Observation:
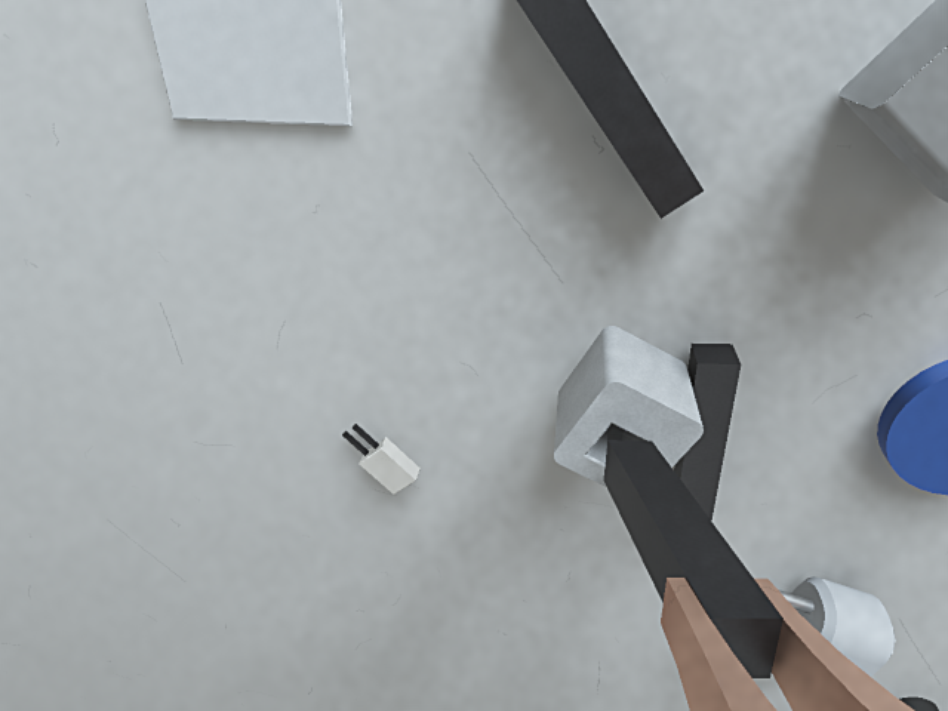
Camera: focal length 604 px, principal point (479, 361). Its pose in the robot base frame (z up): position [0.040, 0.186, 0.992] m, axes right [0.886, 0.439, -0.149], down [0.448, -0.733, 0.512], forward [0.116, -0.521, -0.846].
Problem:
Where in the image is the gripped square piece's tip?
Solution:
(627, 460)

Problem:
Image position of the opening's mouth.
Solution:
(619, 450)

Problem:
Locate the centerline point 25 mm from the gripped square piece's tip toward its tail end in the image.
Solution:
(660, 515)

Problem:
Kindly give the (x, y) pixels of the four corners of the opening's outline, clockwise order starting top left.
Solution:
(611, 424), (652, 445), (625, 475), (586, 455)

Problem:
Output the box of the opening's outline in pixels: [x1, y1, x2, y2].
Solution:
[586, 424, 652, 475]

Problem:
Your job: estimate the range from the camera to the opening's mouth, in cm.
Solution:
16.0 cm

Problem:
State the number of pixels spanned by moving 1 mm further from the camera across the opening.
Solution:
3.1

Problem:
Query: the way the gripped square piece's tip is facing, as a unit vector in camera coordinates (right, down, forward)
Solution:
[-0.04, -0.29, 0.96]

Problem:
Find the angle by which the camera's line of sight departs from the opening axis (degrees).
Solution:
39°

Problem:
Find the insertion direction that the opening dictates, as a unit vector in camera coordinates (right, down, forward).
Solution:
[0.15, -0.51, 0.85]

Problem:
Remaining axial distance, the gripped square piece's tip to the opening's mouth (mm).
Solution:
5.7 mm

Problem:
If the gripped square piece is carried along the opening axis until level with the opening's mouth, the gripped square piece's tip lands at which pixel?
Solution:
(626, 446)

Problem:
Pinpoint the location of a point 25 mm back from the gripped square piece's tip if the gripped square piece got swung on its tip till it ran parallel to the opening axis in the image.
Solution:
(634, 538)

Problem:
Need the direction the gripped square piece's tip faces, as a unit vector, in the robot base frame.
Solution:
[-0.05, -0.30, -0.95]

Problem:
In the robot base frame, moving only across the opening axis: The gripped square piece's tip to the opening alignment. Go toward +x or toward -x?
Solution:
-x

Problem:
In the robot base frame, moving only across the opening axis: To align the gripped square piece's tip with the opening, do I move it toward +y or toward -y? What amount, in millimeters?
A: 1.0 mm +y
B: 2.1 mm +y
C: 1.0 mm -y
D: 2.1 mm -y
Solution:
D

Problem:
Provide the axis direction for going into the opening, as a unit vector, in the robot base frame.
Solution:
[0.00, 0.00, -1.00]

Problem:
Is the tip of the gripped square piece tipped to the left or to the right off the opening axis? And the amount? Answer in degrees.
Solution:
left, 13°

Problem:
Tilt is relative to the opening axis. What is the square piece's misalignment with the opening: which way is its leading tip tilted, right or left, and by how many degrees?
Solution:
Left, 13 degrees

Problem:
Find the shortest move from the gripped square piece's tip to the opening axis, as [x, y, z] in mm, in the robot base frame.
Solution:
[-0.7, -2.1, 0.0]

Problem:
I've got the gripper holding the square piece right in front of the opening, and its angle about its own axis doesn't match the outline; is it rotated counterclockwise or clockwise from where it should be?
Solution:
It's rotated 25° counterclockwise from where it should be.

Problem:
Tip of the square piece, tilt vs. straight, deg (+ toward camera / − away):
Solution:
-12°
